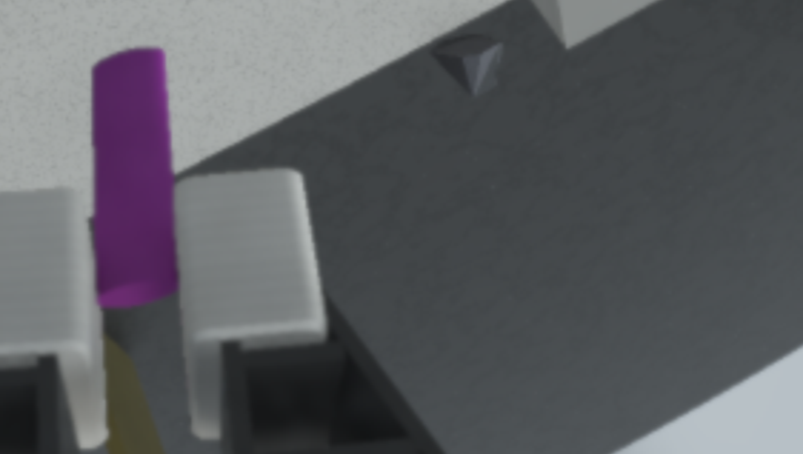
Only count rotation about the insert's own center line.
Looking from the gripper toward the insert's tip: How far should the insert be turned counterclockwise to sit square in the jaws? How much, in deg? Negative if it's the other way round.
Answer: -18
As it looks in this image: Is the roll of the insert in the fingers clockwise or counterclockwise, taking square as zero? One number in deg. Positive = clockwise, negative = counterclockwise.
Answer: -18
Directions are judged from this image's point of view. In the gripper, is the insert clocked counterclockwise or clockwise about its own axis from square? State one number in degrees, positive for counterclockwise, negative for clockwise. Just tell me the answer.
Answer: 18
